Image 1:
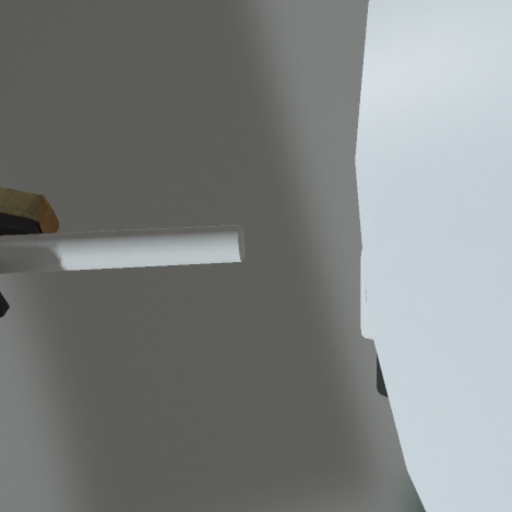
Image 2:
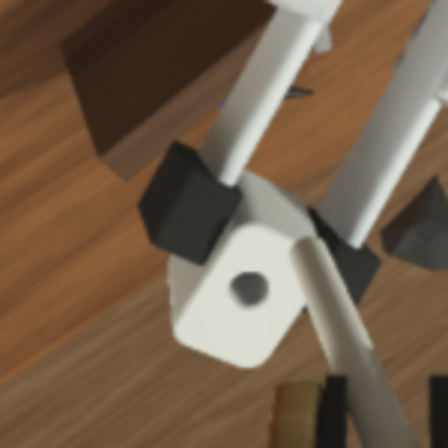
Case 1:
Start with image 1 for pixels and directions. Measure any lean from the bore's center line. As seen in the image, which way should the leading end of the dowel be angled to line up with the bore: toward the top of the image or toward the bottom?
bottom
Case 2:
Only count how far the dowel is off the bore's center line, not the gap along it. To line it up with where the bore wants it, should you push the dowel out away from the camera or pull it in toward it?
Push out
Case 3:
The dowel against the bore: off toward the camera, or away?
toward the camera
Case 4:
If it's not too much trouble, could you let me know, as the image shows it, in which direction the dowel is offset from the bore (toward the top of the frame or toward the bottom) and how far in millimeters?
Toward the top of the frame, 6.5 mm
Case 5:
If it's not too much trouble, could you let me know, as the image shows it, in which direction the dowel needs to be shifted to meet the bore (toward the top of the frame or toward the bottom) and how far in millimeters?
Toward the bottom of the frame, 6.5 mm
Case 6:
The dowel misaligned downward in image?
No
